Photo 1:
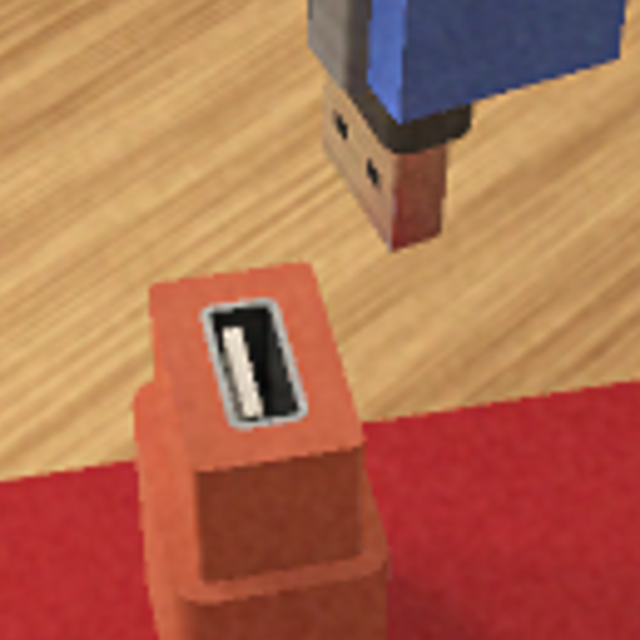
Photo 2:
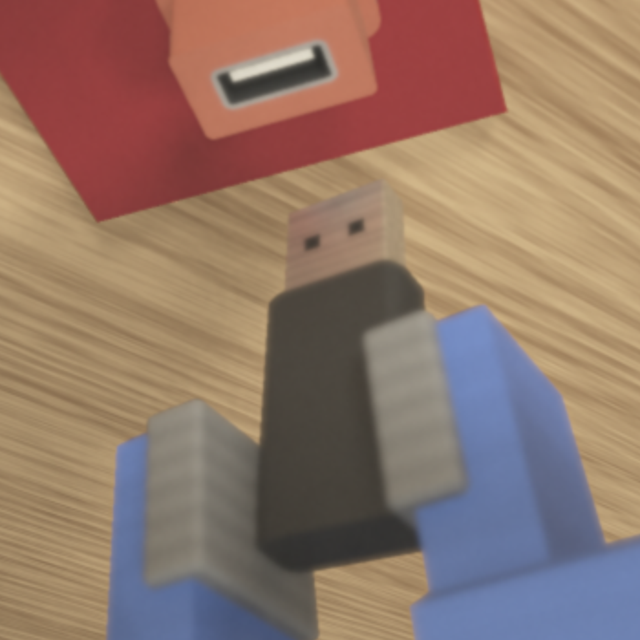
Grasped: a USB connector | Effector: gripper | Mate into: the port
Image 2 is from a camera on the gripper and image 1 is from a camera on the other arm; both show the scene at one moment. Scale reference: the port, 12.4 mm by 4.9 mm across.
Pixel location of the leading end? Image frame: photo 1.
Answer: [380, 192]
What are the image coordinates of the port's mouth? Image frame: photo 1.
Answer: [253, 362]
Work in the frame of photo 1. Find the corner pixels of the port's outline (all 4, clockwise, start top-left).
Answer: [208, 312], [269, 303], [300, 414], [237, 424]
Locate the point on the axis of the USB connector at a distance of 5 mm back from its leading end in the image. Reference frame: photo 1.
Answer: [383, 147]
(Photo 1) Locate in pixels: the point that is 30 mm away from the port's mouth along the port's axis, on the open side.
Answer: [243, 59]
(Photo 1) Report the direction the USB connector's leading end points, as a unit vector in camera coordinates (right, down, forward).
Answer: [-0.08, 0.61, 0.79]
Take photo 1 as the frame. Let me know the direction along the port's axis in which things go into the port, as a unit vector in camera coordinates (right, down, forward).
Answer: [-0.04, 0.69, 0.72]
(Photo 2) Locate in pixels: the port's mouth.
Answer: [274, 75]
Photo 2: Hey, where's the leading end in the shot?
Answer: [344, 207]
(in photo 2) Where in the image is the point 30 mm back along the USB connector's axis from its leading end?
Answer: [344, 456]
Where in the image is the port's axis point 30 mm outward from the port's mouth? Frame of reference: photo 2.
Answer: [290, 279]
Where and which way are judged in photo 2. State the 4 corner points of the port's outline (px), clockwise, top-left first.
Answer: [215, 75], [320, 43], [332, 75], [230, 105]
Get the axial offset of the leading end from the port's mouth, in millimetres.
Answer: 12 mm
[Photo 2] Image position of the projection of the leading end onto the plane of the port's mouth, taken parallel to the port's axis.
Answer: [334, 132]
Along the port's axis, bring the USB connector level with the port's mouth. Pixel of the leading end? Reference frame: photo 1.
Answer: [379, 307]
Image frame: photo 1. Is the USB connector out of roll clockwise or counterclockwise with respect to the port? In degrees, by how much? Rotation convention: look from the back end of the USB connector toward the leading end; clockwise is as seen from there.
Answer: counterclockwise, 14°
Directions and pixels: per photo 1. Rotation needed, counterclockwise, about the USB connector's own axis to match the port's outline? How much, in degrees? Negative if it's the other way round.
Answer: -14
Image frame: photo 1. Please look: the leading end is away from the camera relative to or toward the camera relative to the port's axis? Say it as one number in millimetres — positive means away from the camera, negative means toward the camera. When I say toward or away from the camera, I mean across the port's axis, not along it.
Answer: 6
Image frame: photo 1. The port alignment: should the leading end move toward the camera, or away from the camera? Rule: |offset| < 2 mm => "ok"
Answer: toward
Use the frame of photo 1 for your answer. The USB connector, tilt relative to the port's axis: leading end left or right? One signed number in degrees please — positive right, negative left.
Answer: -2
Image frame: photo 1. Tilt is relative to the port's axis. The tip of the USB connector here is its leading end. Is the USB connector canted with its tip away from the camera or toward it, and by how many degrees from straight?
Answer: Tip away from the camera, 6°
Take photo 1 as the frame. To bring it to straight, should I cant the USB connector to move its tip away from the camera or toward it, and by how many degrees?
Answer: Tip toward the camera, 6°
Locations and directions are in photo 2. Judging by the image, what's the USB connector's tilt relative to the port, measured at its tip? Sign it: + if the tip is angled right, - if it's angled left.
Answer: 6°
